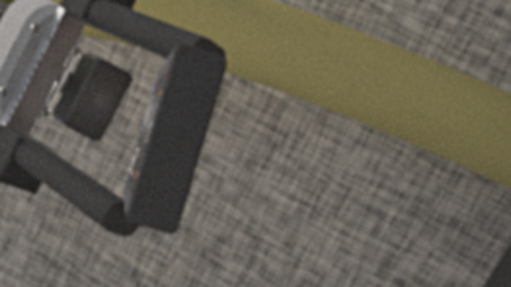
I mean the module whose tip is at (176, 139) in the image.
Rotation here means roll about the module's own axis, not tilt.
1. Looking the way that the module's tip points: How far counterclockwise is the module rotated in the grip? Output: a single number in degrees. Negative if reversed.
-11

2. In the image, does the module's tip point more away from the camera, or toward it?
toward
